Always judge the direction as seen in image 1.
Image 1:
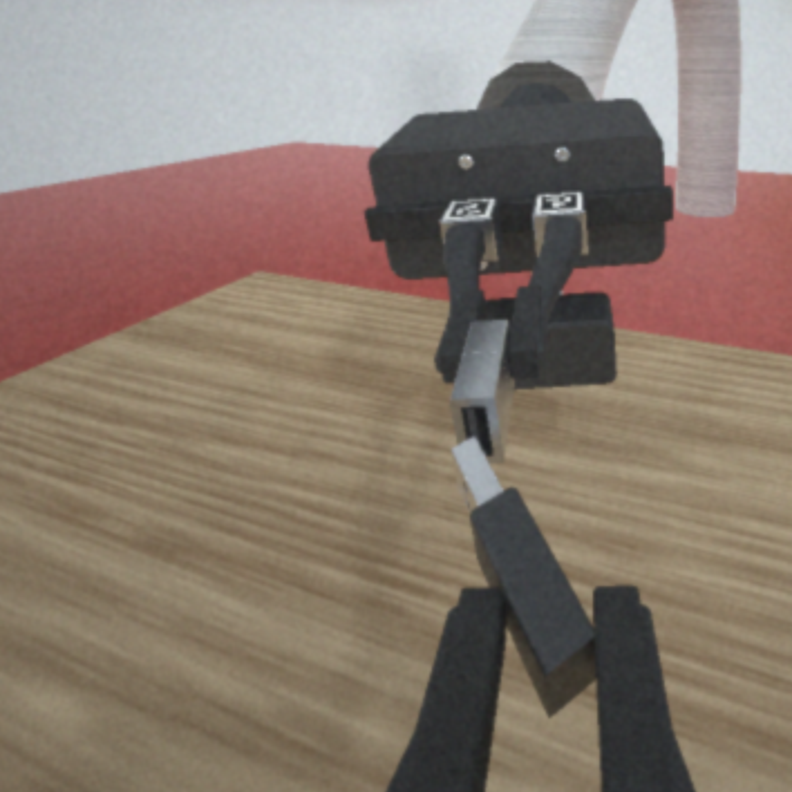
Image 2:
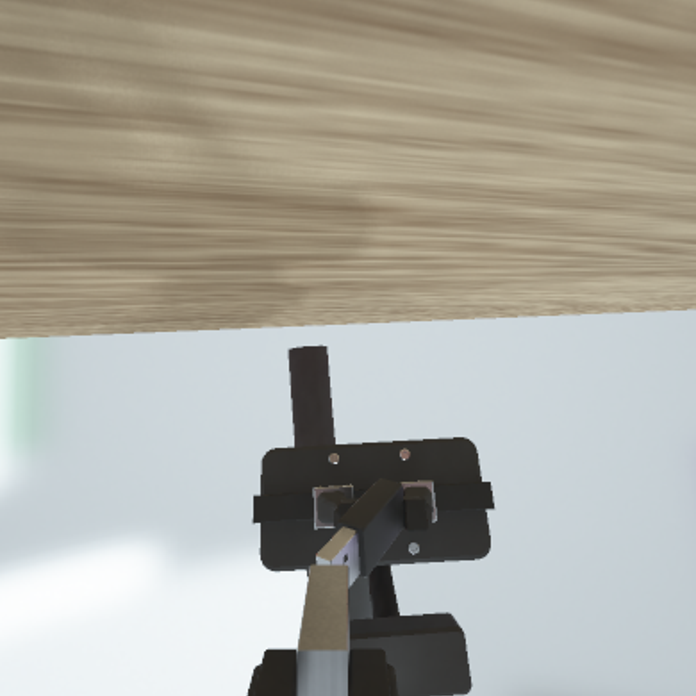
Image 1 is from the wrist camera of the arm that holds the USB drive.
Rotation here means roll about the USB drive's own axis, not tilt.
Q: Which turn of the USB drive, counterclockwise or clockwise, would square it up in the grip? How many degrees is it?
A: 0°
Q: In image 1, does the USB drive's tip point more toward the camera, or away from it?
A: Away
